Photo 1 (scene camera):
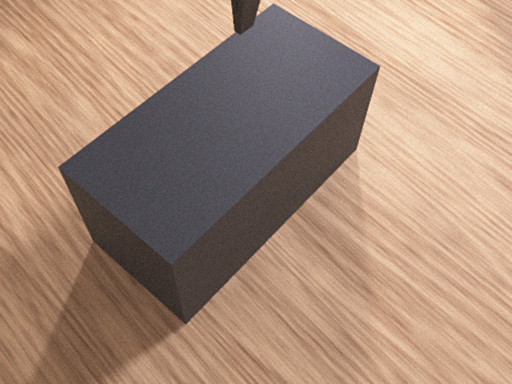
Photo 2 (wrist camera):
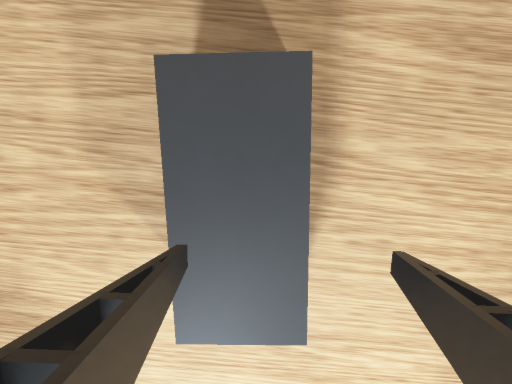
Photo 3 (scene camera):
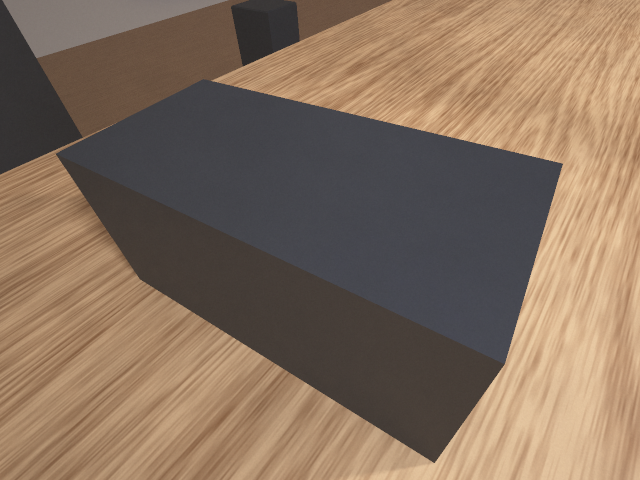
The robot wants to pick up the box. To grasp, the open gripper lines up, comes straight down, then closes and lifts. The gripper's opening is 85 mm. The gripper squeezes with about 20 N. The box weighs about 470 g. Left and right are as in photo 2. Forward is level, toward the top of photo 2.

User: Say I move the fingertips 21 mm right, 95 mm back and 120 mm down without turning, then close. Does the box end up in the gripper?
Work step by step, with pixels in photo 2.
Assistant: Open fingertips: [252, 303] and [353, 307]
Their height above the table: 58 mm
Way in: a finger hits the box at [244, 325].
Answer: No
